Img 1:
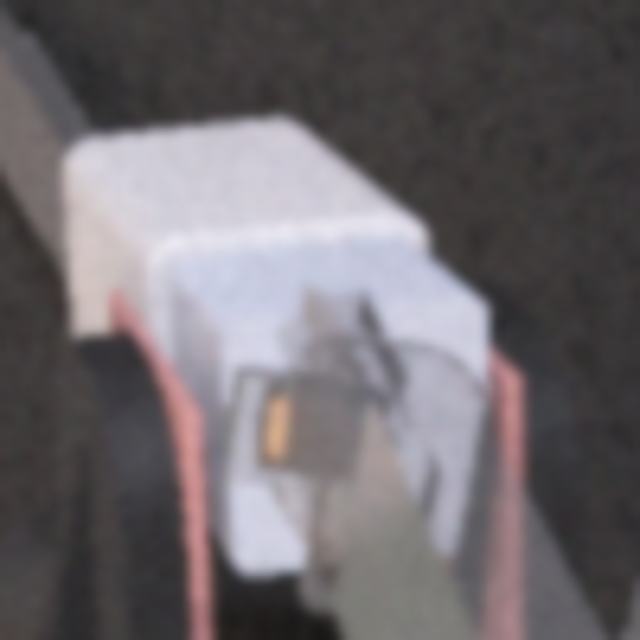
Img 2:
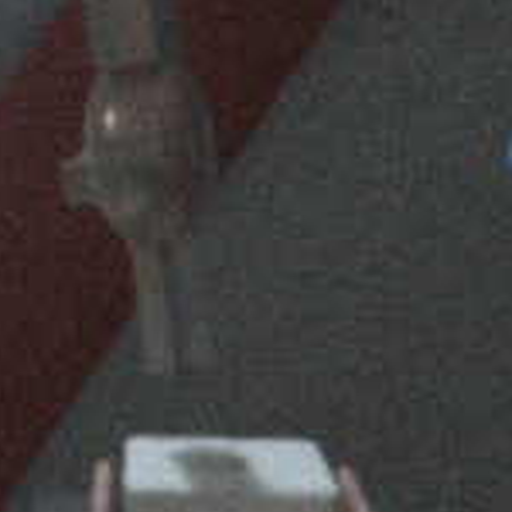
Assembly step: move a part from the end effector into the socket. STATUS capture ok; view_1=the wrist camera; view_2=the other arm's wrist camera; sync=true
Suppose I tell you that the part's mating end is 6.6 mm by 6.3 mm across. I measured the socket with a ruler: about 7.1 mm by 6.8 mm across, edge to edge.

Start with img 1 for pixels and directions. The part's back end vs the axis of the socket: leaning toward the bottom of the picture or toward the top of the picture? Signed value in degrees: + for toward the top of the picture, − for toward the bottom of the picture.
-1
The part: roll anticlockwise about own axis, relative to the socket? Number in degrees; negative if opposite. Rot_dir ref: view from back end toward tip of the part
-12
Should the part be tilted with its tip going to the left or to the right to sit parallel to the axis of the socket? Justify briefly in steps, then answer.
Tip at (326, 322)
30 mm back along its center line: (405, 504)
If it were straight, that would be at (496, 495)
The difference has a component of 87.6 px to the left
At about 17.64 px/mm, that's 87.6 / 17.64 = 5.0 mm
Its back end leans asin(5.0 / 30) = 10° that way, so its tip points to the right
Answer: left
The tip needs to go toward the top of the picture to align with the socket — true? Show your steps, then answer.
Tip at (326, 322), socket at (358, 435)
Gap along the axis ≈ 6.6 mm
Pushed straight in, it lands at (296, 292)
Its miss has a component of 144.9 px toward the top of the picture
Scale that way ≈ 13.56 px/mm
Offset = 144.9 / 13.56 = 10.7 mm
Answer: no
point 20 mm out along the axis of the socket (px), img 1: (462, 551)
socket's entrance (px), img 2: (226, 463)
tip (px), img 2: (183, 370)
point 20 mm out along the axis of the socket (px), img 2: (233, 249)
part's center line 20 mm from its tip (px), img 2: (154, 172)
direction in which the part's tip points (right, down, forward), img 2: [0.15, 0.97, 0.19]
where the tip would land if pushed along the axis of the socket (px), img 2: (181, 434)
